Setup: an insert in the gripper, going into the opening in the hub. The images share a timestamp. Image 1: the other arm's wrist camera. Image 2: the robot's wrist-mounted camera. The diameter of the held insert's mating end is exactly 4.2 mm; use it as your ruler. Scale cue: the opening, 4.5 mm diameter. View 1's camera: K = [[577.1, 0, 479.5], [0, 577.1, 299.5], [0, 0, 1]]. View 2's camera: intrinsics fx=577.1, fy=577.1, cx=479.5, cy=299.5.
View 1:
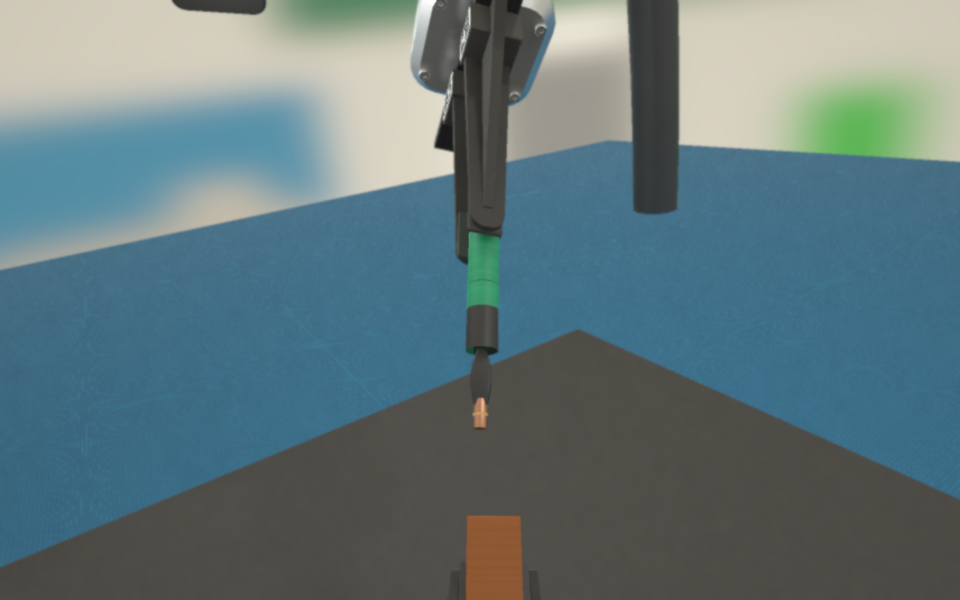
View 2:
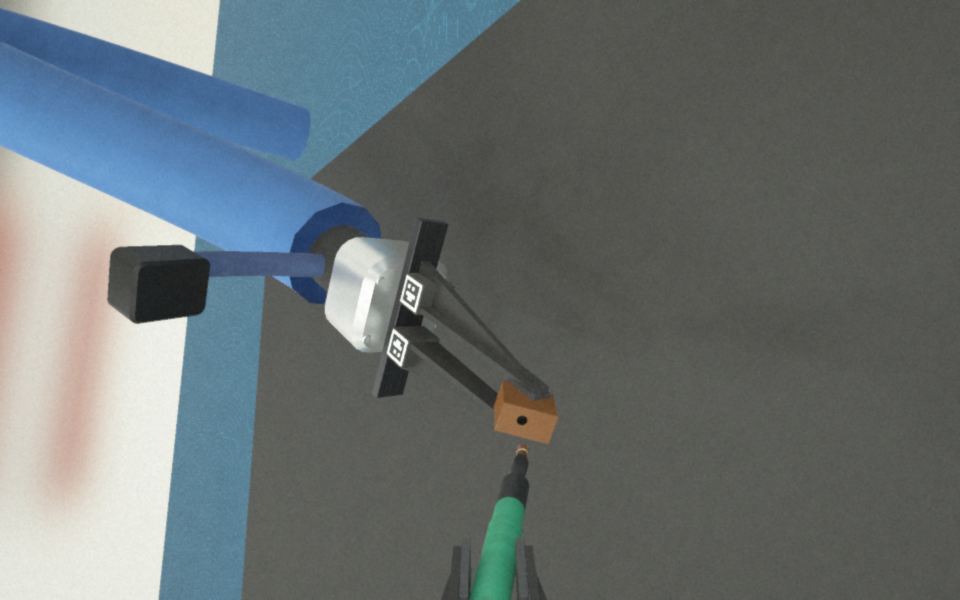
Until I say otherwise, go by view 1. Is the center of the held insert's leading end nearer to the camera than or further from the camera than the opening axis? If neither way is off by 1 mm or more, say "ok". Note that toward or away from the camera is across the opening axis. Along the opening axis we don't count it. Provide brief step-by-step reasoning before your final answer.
View 1: leading end at (480, 428), opening at (490, 525)
View 2: leading end at (523, 448), opening at (522, 420)
Let g be the gap along the axis, d the offset away from view 1's camera, and s the offset to the right in view 1
s ≈ -2.8 mm
In view 1 it looks 26.0 mm out along the axis: 0.98 g - 0.22 d = 26.0
In view 2 it looks -0.7 mm across the axis (right is positive): 0.93 d - 0.37 s = -0.7
Solving: g = 26.1 mm, d = -1.9 mm
=> nearer
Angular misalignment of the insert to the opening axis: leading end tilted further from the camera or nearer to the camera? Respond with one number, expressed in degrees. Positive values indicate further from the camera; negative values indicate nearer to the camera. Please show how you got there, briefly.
Leading end at (480, 428)
50 mm back along its center line: (483, 273)
If it were straight, that would be at (480, 287)
The difference has a component of 15.5 px nearer to the camera
At about 1.78 px/mm, that's 15.5 / 1.78 = 8.7 mm
Its tail end leans asin(8.7 / 50) = 10° that way, so its leading end points further from the camera
=> 10
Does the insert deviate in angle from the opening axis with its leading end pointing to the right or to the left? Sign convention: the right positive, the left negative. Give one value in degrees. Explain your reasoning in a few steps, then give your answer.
Leading end at (480, 428)
50 mm back along its center line: (483, 273)
If it were straight, that would be at (480, 287)
The difference has a component of 2.8 px to the right
At about 3.03 px/mm, that's 2.8 / 3.03 = 0.9 mm
Its tail end leans asin(0.9 / 50) = 1° that way, so its leading end points to the left
=> -1
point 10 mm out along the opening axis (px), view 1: (490, 487)
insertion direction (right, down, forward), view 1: [0.00, 0.83, -0.56]
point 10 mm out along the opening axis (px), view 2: (523, 433)
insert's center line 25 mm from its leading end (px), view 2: (514, 488)
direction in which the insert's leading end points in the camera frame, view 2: [0.19, -0.27, 0.94]
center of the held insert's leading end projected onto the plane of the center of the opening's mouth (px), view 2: (519, 413)
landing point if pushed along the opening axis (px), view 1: (479, 523)
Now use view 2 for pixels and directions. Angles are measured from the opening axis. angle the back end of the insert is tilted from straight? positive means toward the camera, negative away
+3°
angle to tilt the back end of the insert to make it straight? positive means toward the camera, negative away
-3°
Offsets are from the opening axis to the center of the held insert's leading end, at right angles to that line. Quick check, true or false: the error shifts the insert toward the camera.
True
